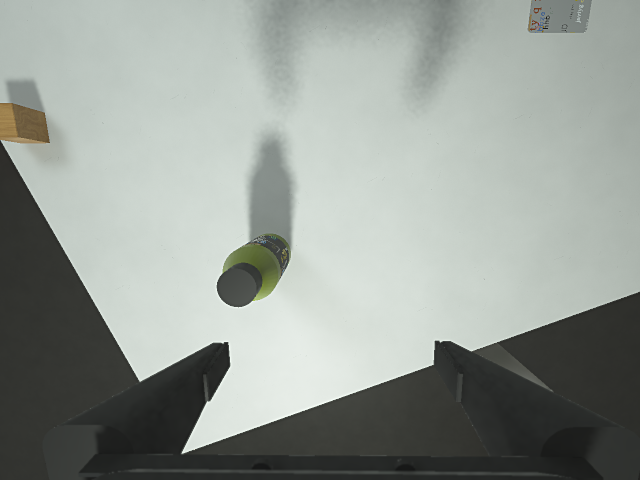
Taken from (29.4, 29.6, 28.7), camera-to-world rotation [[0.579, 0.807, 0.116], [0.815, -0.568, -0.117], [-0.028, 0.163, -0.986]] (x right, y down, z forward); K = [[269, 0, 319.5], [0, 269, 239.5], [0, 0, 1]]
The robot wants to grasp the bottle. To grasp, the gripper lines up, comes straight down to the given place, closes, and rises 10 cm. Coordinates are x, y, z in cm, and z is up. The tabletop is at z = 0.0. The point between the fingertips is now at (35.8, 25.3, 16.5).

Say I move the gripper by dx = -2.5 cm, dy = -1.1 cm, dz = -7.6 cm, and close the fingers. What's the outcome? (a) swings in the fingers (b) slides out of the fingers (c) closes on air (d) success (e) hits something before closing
e
